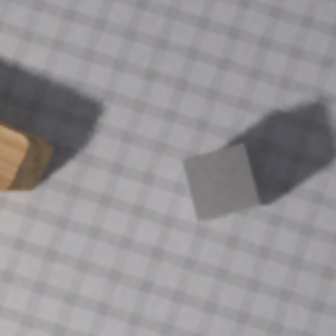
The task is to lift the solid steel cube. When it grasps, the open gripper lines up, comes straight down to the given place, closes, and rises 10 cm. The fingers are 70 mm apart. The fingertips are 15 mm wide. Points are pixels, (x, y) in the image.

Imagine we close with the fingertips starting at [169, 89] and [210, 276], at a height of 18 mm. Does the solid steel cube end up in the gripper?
Yes
